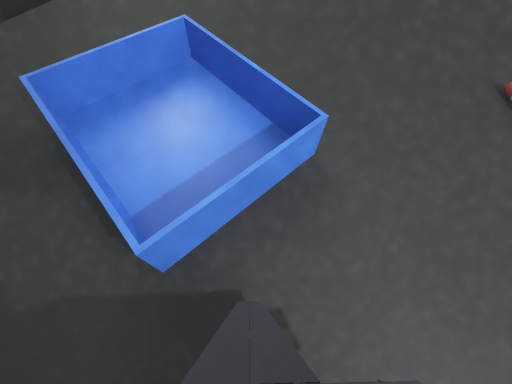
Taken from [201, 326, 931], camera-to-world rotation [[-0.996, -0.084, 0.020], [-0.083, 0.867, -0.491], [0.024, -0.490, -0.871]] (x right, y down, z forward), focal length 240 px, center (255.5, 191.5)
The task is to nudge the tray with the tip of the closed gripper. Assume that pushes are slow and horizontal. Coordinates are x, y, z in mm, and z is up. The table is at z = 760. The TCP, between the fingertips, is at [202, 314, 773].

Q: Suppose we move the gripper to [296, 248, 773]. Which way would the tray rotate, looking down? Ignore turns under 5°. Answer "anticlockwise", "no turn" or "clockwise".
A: clockwise

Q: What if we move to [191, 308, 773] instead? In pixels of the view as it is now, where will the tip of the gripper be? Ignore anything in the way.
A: [267, 295]
